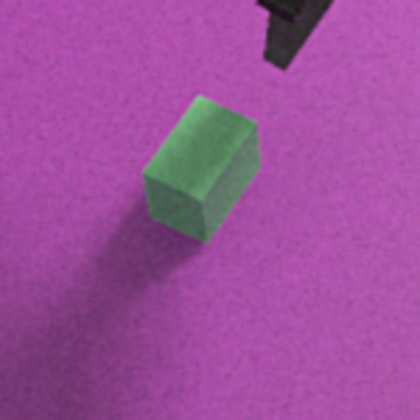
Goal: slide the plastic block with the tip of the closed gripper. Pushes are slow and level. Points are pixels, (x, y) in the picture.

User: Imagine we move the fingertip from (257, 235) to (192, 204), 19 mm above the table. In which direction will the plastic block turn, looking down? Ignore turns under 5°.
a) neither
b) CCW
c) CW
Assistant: c

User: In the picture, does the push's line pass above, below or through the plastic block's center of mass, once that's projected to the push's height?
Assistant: Below it

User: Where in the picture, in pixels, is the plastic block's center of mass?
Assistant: (203, 169)
